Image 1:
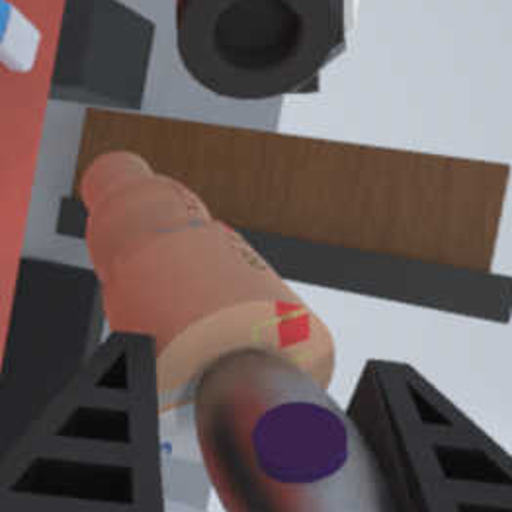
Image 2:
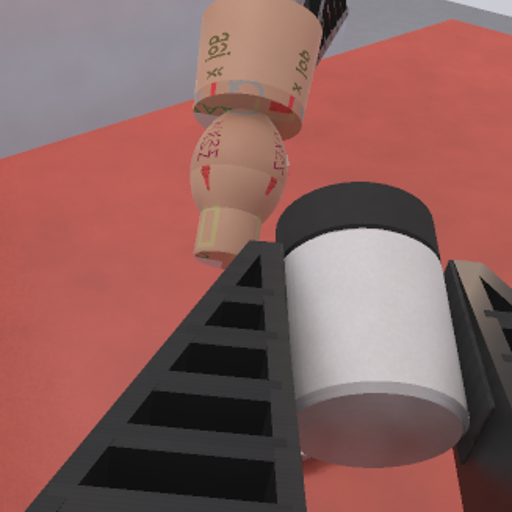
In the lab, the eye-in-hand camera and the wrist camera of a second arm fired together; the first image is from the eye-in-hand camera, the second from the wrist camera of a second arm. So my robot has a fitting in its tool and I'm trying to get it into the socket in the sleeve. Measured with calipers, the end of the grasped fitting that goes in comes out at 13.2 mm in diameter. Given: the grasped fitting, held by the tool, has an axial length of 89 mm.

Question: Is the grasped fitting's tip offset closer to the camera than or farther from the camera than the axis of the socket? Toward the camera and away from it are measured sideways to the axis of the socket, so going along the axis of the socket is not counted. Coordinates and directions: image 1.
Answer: farther
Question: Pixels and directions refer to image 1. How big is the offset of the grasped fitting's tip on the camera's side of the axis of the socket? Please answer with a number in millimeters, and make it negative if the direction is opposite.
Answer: -22.0
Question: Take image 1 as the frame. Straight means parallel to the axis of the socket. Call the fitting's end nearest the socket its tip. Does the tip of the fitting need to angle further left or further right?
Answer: Further right
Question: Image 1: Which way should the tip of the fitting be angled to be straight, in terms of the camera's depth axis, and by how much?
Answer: Toward the camera, 7°
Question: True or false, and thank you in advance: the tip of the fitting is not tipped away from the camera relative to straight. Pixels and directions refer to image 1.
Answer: False
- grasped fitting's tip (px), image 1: x=114, y=181
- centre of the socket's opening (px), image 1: x=256, y=36
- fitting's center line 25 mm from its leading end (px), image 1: x=159, y=256
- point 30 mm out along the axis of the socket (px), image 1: x=272, y=140
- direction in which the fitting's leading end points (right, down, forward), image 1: [-0.23, -0.52, 0.82]
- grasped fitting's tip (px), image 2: x=224, y=261
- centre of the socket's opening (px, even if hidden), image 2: x=353, y=230
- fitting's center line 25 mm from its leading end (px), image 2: x=241, y=152
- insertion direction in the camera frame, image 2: [-0.07, 0.73, -0.68]
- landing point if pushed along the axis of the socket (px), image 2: x=222, y=304
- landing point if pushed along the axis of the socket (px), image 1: x=115, y=146
